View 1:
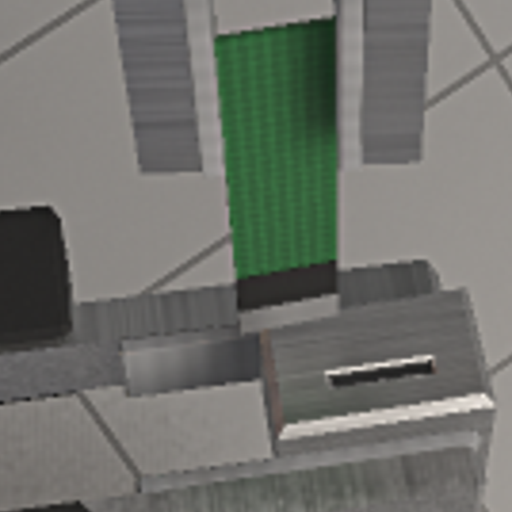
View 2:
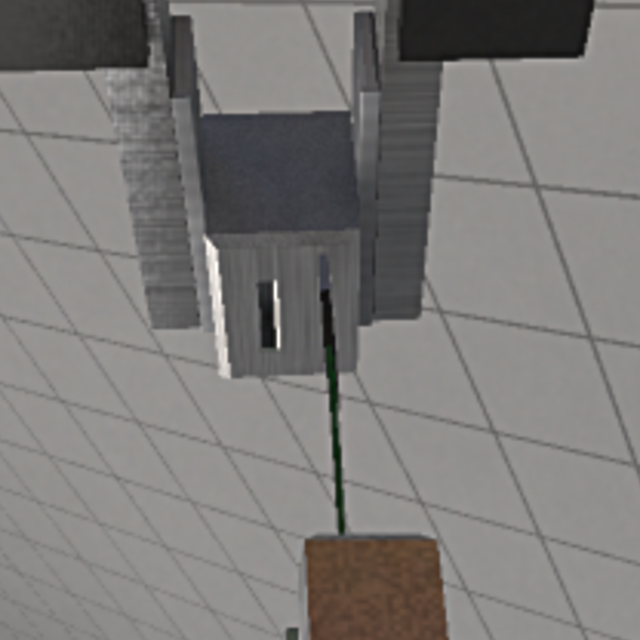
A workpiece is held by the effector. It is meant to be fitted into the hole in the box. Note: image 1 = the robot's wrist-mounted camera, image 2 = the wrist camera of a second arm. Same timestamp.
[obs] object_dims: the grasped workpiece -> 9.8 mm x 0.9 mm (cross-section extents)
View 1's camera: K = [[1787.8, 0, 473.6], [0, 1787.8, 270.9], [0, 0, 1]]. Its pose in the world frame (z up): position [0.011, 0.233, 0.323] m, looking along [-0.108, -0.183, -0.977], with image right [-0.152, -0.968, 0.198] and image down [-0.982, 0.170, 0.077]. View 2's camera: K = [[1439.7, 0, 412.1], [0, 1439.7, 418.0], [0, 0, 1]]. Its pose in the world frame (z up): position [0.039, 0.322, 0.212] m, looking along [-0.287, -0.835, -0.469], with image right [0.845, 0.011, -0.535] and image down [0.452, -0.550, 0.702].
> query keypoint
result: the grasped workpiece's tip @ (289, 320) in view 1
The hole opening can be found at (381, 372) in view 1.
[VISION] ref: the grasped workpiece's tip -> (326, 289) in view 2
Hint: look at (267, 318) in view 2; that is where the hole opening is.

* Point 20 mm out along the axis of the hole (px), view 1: (386, 264)
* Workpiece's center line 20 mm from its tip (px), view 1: (283, 206)
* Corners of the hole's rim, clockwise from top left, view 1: (328, 373), (431, 358), (434, 370), (331, 386)
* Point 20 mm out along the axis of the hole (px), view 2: (274, 497)
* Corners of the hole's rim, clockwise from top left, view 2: (257, 284), (273, 283), (277, 349), (262, 350)
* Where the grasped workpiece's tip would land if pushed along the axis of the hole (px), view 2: (324, 259)
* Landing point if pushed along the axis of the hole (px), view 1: (289, 337)

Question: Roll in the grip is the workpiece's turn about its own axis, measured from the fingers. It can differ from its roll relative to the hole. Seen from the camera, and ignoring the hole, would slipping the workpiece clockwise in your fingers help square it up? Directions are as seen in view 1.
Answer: Yes

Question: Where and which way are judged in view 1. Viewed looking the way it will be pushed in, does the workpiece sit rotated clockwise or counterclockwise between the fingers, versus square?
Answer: counterclockwise

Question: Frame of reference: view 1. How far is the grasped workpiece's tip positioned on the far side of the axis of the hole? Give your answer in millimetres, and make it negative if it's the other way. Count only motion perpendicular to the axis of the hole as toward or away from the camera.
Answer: 4

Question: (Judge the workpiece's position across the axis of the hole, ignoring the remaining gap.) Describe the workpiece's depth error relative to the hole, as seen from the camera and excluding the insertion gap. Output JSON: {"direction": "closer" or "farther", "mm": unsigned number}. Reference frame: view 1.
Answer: {"direction": "farther", "mm": 4}

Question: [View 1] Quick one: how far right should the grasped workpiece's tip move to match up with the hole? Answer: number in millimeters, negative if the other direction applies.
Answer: 9

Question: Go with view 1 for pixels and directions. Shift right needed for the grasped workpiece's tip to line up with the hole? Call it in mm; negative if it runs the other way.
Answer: 9
